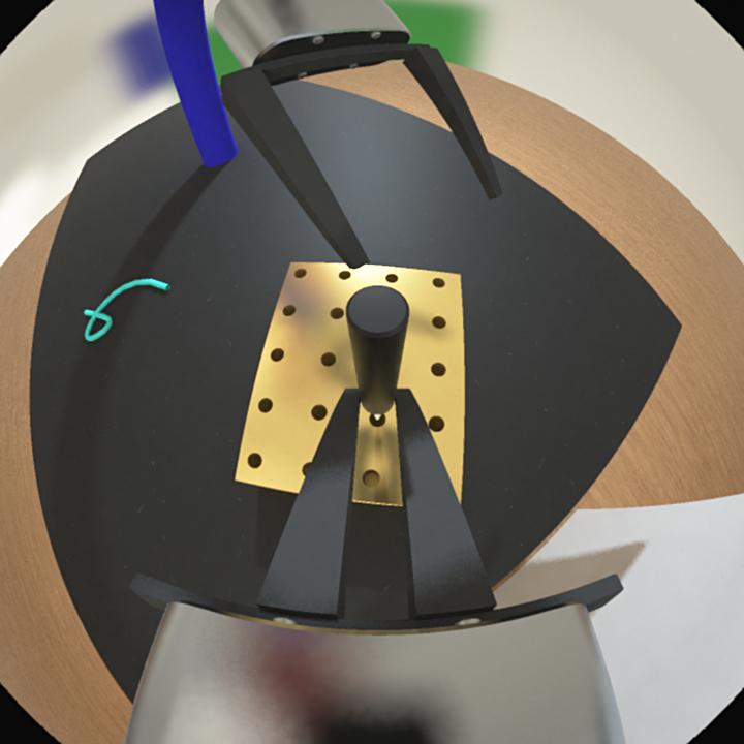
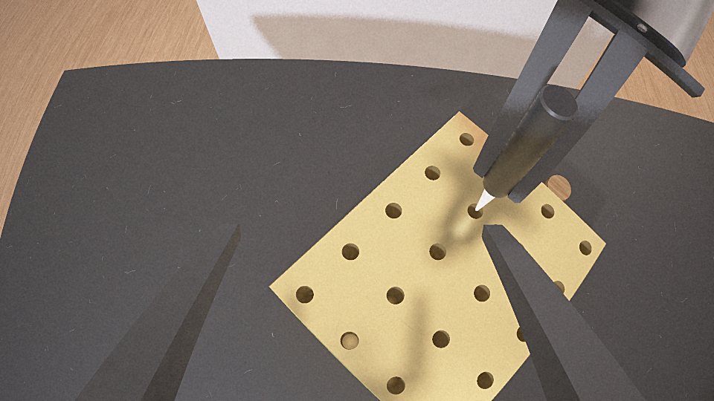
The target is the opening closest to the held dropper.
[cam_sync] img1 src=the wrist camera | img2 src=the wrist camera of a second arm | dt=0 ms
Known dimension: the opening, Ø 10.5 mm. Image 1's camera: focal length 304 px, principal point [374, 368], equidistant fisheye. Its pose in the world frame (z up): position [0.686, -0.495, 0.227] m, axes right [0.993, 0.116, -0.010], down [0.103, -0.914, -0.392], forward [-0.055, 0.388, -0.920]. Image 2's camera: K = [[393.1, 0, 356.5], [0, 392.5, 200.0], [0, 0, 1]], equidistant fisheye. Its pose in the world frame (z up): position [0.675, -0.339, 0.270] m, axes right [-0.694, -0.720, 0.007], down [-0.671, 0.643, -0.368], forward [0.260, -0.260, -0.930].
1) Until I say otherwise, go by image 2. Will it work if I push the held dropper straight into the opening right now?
Yes. It's lined up and straight, so guide it straight in.
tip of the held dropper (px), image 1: [377, 417]
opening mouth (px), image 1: [377, 418]
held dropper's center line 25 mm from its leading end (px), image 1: [377, 406]
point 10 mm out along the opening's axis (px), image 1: [377, 414]
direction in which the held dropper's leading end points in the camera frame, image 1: [0.01, 0.39, 0.92]
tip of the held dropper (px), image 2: [476, 209]
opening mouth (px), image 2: [475, 211]
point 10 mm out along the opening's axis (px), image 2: [479, 205]
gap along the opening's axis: 2.8 mm
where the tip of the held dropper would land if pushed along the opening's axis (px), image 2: [475, 210]
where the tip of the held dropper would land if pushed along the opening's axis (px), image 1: [377, 418]
